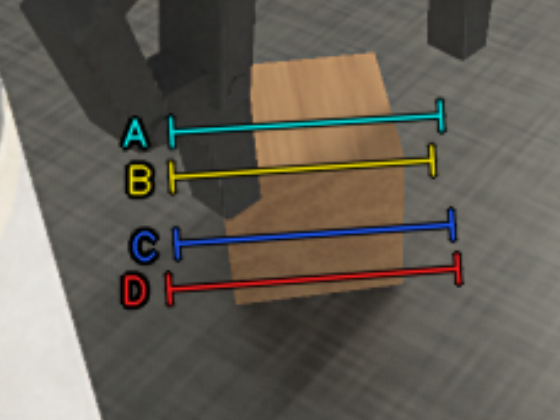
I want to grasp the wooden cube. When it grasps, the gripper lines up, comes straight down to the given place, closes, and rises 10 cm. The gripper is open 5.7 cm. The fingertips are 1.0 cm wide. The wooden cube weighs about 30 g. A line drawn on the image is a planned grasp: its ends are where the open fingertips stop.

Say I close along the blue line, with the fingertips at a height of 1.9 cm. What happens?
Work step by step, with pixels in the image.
Open fingertips: (176, 243) and (452, 224)
Way in: clear.
The fingers overlap it by 1.8 cm from their tips.
Width at the pads: 3.6 cm
Once gripped, the pads press on it head-on.
Weight: about 30 g
Center of mass: (306, 176), 1.8 cm horizontally from the middle of where it's gripped
The pads can hold that.
Answer: It's held firmly, and lifts cleanly.
